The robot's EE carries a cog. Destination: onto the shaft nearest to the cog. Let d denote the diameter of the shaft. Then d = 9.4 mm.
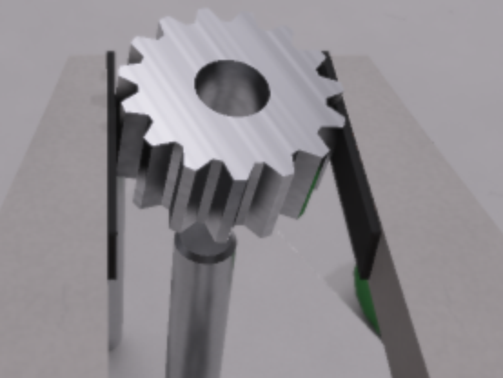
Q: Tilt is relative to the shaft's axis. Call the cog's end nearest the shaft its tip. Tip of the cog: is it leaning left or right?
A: Left.
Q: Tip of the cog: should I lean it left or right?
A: Right.
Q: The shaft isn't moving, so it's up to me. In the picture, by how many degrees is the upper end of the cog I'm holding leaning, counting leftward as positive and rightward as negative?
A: -6°
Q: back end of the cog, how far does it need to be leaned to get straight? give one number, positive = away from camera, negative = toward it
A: +8°
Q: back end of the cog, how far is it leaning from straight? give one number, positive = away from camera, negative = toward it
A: -8°
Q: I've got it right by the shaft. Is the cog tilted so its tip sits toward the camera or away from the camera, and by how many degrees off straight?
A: Tip away from the camera, 8°
